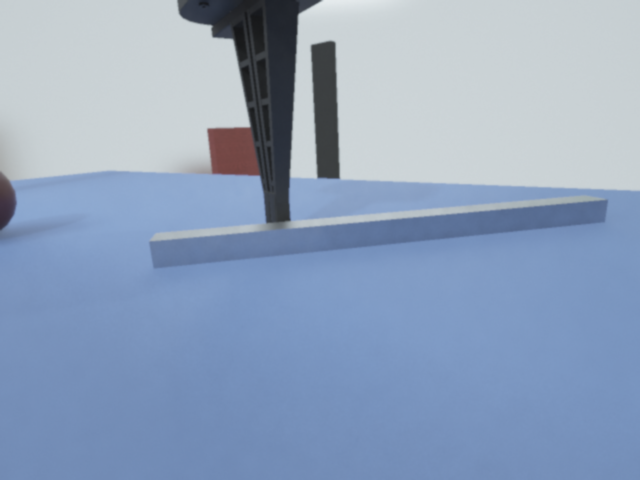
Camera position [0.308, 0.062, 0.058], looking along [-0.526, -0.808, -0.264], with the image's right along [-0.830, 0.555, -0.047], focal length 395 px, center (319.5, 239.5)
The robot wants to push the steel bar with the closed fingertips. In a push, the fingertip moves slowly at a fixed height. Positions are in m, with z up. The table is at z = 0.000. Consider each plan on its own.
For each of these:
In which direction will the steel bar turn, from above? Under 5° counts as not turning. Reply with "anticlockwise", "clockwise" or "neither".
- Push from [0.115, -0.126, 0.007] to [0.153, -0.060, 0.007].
clockwise
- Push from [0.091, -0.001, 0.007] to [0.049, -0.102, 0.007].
anticlockwise
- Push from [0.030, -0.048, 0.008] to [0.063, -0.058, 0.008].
neither
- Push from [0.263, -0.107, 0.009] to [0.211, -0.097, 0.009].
neither
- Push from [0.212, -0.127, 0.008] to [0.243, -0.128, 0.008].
neither
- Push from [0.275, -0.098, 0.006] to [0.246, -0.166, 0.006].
clockwise
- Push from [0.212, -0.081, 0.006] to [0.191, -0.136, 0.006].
clockwise
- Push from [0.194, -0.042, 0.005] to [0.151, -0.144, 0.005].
clockwise
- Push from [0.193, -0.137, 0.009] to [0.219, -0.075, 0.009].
anticlockwise
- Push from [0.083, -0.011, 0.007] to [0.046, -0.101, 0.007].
anticlockwise
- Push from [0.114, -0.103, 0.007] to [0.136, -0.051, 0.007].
clockwise
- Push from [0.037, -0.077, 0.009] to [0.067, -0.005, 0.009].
clockwise
